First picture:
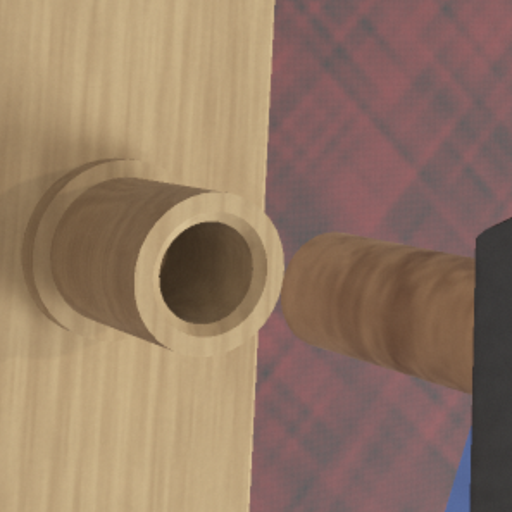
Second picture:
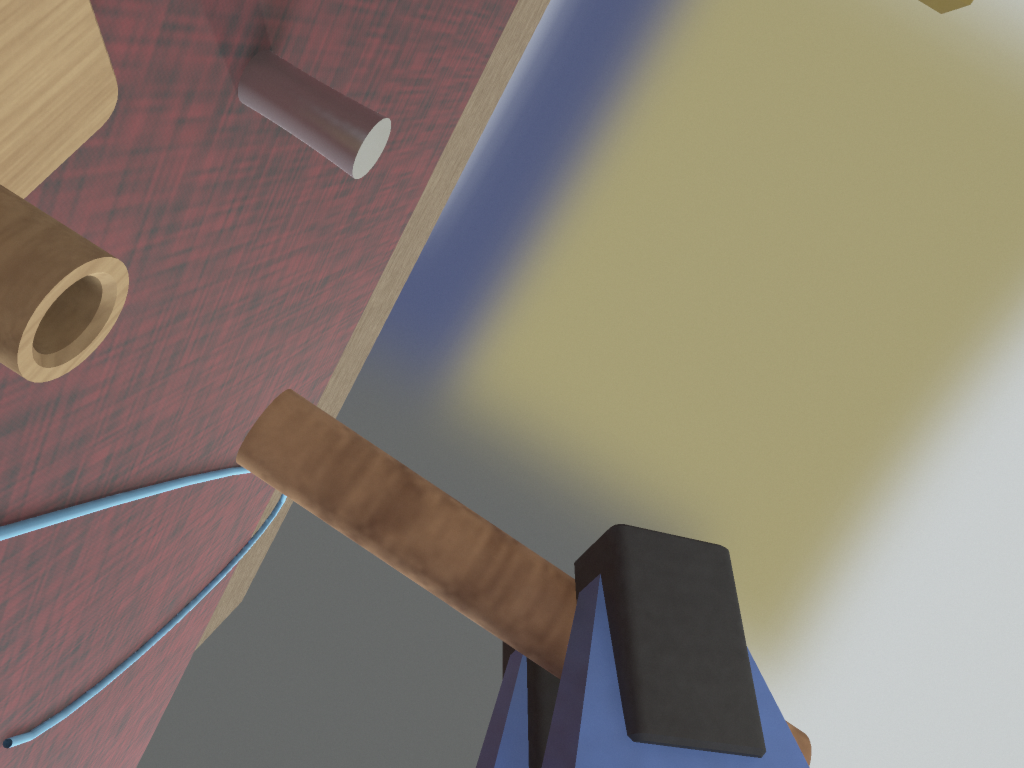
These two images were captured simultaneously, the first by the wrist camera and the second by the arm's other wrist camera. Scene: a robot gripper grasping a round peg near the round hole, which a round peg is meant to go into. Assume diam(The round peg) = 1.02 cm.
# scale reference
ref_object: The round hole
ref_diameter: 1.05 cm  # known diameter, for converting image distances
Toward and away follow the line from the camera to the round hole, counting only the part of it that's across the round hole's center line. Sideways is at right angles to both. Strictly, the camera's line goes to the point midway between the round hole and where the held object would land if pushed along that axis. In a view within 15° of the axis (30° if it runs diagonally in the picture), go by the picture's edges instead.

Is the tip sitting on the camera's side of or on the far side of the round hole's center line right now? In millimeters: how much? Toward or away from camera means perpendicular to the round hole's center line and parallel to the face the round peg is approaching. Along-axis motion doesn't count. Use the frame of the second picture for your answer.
0.4 mm to the far side

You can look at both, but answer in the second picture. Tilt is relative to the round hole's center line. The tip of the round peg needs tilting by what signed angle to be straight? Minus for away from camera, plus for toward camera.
-2°
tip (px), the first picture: (330, 289)
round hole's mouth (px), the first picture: (211, 273)
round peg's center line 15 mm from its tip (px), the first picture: (426, 313)
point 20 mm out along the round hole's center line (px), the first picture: (304, 298)
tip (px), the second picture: (264, 425)
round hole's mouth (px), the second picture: (76, 320)
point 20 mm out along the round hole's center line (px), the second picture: (224, 414)
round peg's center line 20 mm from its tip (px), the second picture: (411, 524)
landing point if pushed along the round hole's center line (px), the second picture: (85, 311)
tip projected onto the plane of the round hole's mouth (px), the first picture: (213, 259)
